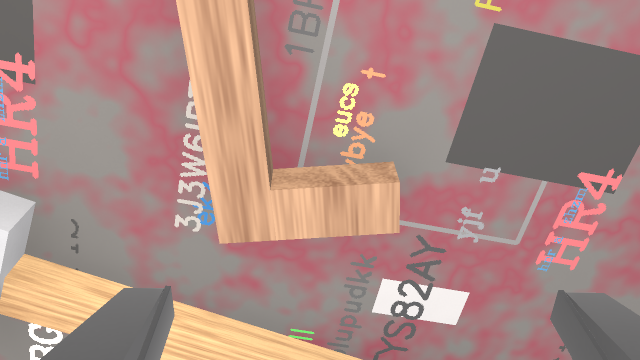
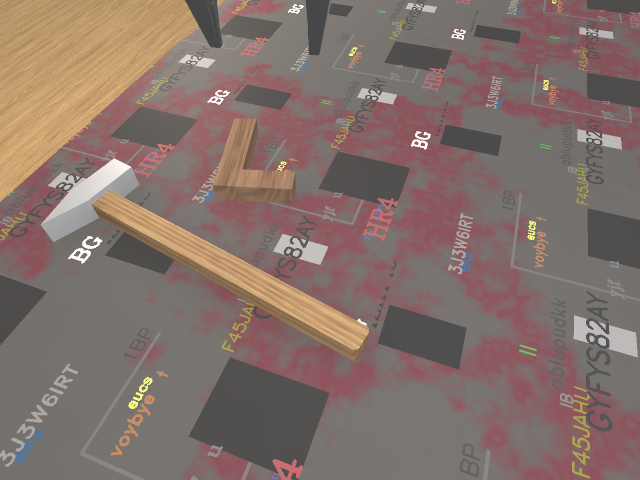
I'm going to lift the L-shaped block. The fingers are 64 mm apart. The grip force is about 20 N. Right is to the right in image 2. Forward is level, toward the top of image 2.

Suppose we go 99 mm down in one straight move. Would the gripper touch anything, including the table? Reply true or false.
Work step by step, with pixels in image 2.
Path of the gripper's tip: (265, 49) to (277, 157)
Height above the table: 107 mm to 8 mm
After 91 mm, a finger hits the L-shaped block at (240, 144).
Answer: true
